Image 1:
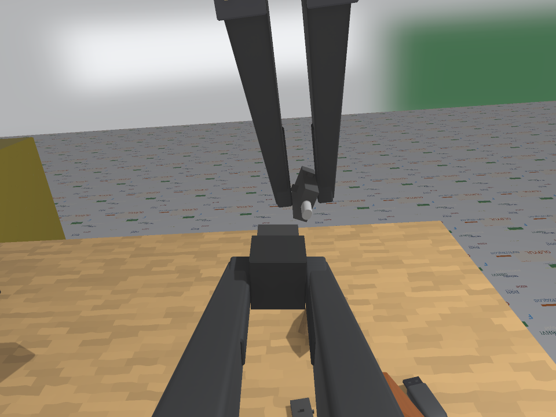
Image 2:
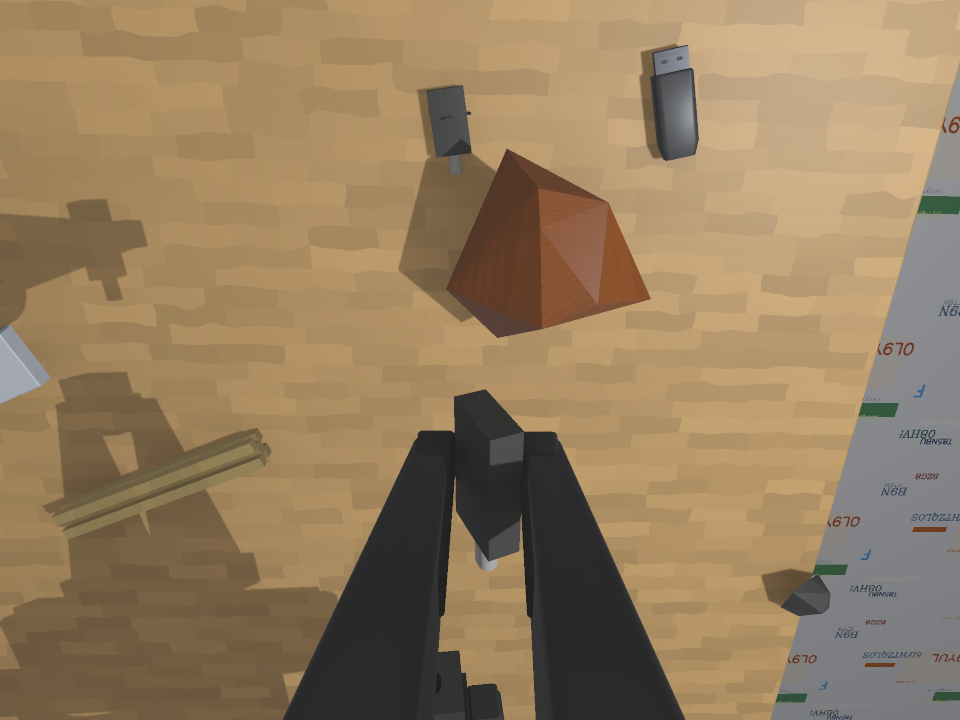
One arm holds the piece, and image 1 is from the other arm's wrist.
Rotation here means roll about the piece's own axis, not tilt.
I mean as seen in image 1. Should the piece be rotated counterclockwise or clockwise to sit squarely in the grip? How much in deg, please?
Counterclockwise, 26°

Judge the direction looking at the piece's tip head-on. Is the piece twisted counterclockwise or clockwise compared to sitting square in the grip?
Clockwise
